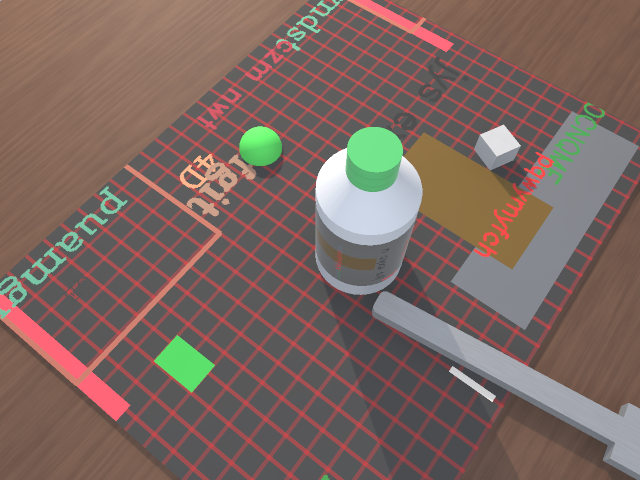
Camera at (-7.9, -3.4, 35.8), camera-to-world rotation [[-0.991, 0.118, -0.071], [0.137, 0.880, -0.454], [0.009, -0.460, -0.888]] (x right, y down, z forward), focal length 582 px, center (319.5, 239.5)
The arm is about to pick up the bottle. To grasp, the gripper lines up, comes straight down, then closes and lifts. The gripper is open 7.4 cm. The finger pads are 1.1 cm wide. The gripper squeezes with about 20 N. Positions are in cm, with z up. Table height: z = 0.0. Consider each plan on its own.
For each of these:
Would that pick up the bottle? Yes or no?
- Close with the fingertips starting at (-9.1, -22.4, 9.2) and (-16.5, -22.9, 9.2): No
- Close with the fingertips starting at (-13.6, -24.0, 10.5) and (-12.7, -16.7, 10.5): Yes
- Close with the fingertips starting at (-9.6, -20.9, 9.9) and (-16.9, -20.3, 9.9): Yes
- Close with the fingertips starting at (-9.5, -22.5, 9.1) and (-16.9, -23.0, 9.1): No
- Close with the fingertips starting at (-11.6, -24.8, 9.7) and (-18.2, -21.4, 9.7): No
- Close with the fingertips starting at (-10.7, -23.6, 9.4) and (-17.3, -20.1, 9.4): No
